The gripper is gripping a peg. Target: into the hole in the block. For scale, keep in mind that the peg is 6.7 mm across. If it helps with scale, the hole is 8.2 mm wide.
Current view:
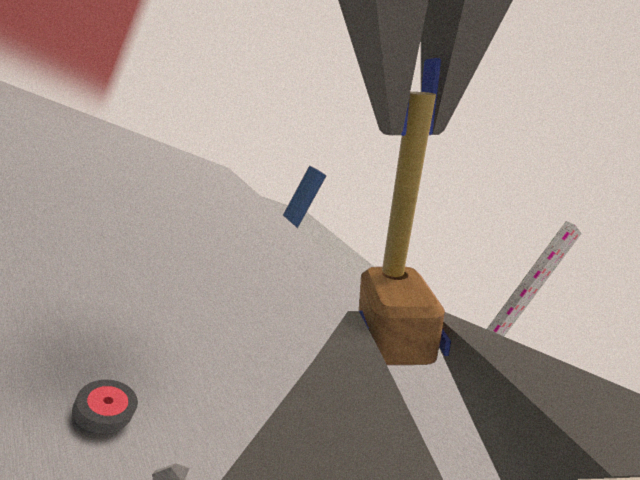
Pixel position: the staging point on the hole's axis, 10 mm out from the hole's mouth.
(398, 244)
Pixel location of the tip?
(393, 270)
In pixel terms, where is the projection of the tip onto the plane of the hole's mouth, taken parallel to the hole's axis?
(392, 276)
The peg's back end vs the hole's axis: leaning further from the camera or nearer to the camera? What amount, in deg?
nearer, 6°
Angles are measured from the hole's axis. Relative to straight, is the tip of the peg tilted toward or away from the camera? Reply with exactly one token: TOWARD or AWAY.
AWAY
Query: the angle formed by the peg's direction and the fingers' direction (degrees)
7°
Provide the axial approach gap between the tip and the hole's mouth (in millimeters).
2.0 mm
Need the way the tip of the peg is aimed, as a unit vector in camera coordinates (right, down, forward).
[-0.05, 0.89, 0.46]
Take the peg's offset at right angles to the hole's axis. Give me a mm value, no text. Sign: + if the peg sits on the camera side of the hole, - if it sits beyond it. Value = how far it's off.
2.0
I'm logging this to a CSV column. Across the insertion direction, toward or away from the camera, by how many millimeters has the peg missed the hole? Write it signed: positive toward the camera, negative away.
2.0
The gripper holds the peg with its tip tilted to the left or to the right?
The tip is tilted to the left.
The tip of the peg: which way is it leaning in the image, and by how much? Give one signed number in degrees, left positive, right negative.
3°
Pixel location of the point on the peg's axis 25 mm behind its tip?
(405, 193)
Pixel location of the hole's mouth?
(395, 274)
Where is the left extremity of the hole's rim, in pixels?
(381, 272)
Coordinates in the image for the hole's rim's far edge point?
(395, 268)
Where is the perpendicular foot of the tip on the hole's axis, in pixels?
(395, 268)
